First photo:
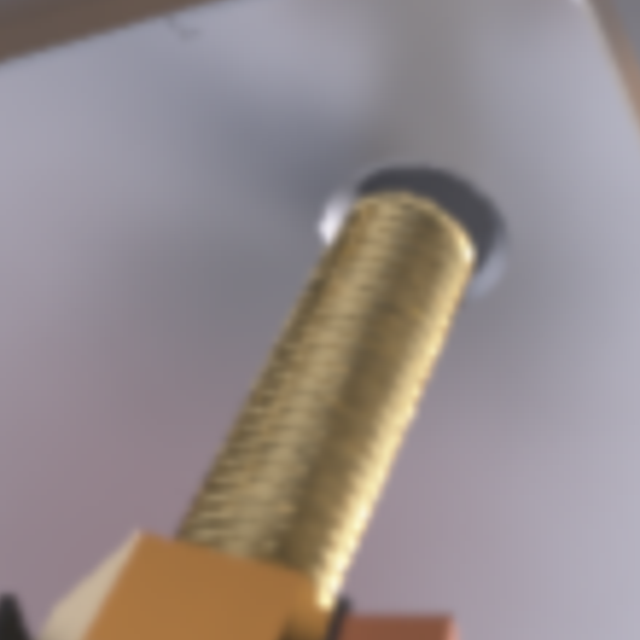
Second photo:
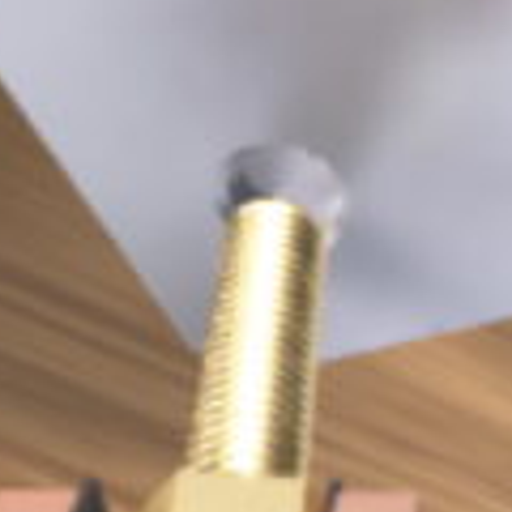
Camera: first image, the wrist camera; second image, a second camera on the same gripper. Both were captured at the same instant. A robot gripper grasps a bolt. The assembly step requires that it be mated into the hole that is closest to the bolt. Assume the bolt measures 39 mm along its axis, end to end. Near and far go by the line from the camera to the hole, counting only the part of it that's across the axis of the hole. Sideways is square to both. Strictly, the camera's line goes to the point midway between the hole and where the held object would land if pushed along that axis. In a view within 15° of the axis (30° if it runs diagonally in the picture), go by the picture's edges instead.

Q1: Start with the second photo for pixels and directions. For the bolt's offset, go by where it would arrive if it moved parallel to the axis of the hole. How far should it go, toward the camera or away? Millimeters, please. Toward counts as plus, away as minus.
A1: +1.3 mm
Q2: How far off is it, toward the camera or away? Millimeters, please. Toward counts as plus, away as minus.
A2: -1.3 mm
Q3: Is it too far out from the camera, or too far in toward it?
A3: Too far out from the camera, 1.3 mm.
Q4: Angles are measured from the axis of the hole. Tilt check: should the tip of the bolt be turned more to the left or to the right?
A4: right
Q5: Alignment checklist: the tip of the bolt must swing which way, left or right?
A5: right
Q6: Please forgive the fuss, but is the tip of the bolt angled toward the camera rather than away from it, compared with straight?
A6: No
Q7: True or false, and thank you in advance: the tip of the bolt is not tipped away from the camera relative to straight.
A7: False
